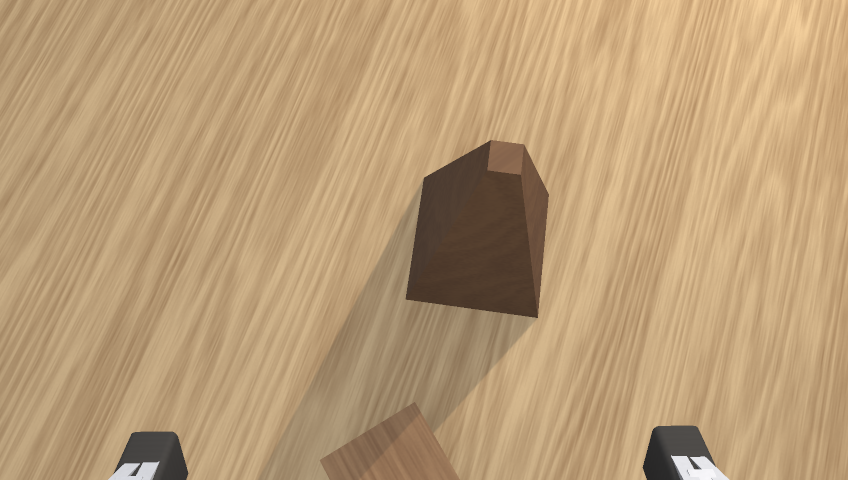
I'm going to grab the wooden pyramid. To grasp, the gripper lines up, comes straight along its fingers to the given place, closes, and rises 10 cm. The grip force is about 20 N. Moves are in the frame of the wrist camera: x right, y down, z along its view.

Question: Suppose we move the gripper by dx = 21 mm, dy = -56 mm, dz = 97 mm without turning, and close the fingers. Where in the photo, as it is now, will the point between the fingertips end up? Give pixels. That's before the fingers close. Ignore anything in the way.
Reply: (479, 206)

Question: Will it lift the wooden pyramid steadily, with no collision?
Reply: Yes.
